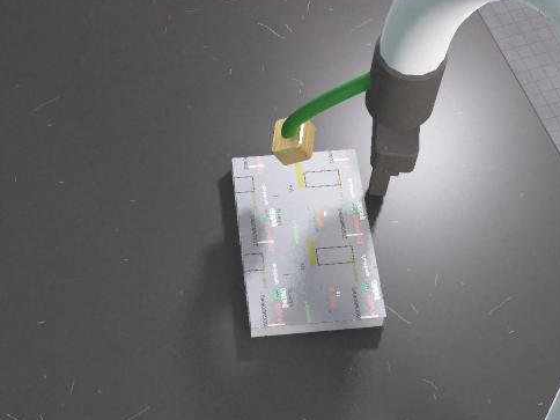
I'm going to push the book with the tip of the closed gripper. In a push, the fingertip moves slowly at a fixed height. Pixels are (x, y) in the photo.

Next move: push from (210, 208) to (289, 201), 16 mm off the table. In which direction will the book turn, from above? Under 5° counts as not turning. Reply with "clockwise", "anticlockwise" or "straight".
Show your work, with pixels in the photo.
In the photo, it goes mostly right.
The center of mass is at (305, 239).
The push's line passes above the center of mass.
Pushing right, above the center of mass, turns it clockwise.
Answer: clockwise
